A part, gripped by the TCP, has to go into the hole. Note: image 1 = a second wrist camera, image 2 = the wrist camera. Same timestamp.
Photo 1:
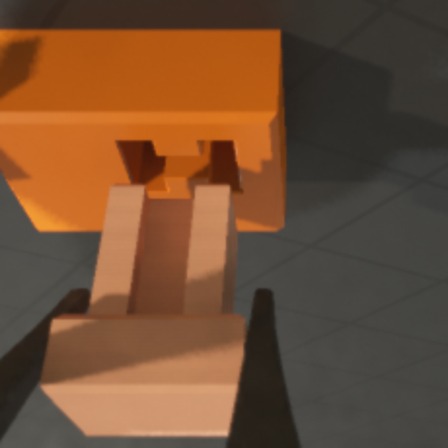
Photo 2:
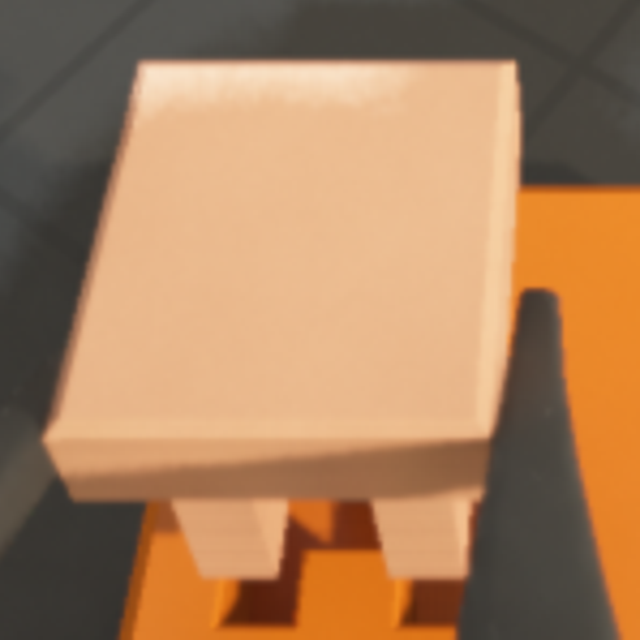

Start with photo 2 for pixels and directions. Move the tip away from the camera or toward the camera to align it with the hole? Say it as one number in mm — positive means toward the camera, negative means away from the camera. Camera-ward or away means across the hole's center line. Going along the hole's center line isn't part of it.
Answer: 0
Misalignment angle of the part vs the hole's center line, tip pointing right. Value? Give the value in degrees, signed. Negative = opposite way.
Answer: +0.1
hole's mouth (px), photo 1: (182, 168)
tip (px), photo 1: (178, 207)
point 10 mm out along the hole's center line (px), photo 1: (177, 215)
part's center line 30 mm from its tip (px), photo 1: (159, 373)
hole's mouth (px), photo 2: (360, 492)
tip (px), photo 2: (350, 449)
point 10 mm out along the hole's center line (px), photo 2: (348, 441)
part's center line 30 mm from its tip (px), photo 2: (309, 273)
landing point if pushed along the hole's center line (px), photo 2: (360, 490)
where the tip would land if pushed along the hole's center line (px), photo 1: (182, 168)
